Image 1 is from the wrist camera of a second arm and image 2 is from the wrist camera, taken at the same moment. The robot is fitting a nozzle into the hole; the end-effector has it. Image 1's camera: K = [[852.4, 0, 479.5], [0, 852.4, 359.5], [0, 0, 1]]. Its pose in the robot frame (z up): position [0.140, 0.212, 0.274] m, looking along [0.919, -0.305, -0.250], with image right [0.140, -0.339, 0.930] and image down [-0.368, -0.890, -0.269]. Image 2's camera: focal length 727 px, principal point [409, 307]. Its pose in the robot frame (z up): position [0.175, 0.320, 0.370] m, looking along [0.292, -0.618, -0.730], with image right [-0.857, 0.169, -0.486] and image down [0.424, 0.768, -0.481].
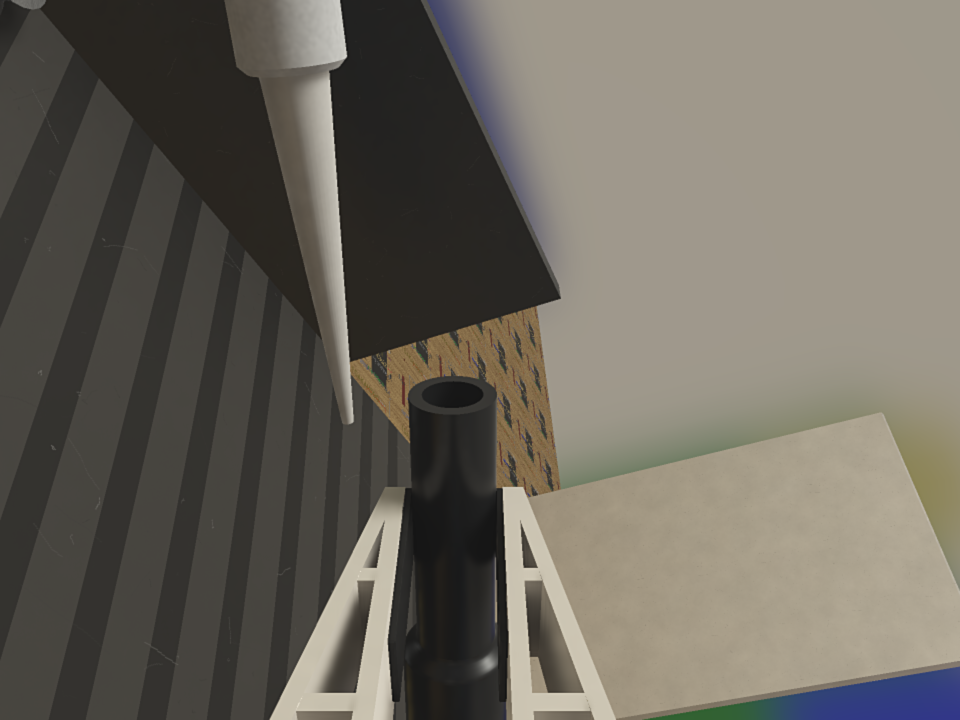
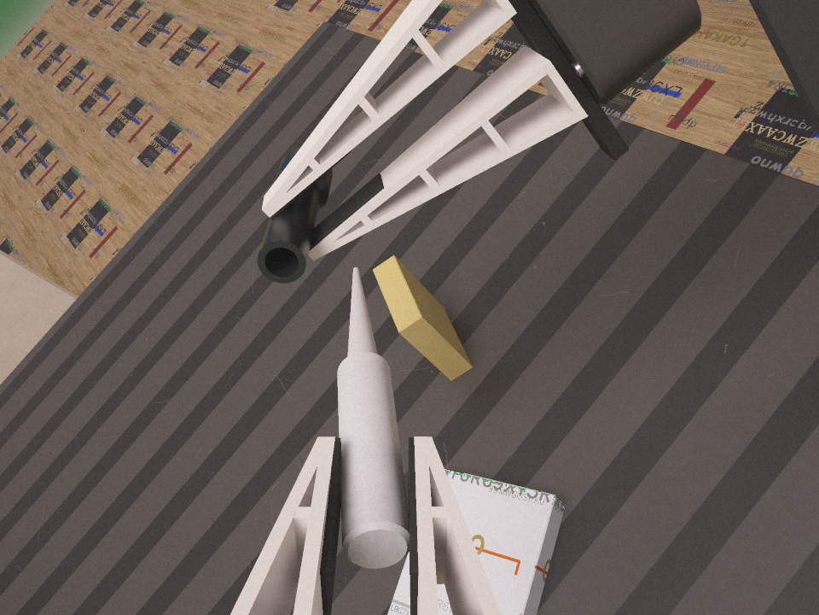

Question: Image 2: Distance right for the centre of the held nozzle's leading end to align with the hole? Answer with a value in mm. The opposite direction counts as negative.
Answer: -22.5

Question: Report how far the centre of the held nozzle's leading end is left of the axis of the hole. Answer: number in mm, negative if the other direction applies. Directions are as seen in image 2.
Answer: -22.5
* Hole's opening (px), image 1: [452, 394]
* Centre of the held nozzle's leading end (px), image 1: [347, 421]
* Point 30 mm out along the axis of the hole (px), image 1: [450, 217]
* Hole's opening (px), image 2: [281, 262]
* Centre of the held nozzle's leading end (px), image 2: [355, 269]
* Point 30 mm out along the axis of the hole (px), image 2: [266, 316]
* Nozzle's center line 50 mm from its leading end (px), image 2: [363, 372]
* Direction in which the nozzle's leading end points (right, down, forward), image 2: [-0.10, -0.55, 0.83]
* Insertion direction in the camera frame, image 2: [-0.01, -0.54, 0.84]
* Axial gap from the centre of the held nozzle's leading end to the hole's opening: 4.1 mm
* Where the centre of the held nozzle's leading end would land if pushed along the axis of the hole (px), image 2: [356, 263]
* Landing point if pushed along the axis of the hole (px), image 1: [349, 445]
